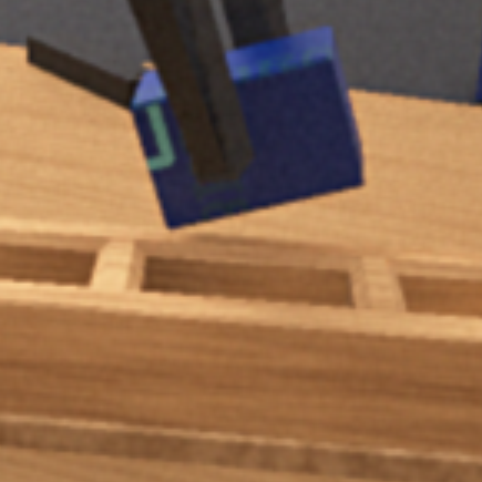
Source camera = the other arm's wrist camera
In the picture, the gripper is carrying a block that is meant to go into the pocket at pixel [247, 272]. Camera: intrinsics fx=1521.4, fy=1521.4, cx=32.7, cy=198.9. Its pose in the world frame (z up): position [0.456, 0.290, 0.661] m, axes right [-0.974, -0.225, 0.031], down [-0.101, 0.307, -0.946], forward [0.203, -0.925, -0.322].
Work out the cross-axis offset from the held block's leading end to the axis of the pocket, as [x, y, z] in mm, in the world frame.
[1.0, 16.3, 0.0]

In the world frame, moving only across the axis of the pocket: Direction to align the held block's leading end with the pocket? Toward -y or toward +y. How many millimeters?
16.3 mm +y

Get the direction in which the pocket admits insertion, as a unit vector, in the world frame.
[0.00, 0.00, -1.00]

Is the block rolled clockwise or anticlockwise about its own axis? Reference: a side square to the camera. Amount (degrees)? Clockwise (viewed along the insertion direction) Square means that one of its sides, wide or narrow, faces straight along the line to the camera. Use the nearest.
8 degrees clockwise

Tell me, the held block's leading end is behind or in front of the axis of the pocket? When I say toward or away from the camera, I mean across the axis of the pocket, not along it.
behind

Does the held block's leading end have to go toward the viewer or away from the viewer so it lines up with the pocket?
toward

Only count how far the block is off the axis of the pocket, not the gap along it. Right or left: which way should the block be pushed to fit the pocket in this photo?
It should be pushed to the left.

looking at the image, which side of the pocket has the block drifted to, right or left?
right

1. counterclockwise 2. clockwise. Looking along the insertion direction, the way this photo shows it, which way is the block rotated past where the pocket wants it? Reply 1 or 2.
2

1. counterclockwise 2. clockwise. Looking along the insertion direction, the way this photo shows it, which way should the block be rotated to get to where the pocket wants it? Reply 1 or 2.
1

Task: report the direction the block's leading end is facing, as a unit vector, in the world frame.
[-0.33, -0.07, -0.94]

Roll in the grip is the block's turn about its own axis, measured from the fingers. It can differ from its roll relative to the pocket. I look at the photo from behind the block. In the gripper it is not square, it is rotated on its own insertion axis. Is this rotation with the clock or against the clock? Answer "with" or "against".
against

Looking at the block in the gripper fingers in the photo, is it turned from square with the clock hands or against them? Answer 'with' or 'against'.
against

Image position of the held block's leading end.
[267, 190]

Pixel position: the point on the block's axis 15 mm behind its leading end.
[243, 106]

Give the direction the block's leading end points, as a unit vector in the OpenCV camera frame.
[0.30, 0.90, 0.30]

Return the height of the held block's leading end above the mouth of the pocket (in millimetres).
8.5

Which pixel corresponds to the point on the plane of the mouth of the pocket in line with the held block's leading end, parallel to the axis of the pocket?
[262, 238]

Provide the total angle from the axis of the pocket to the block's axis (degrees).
19
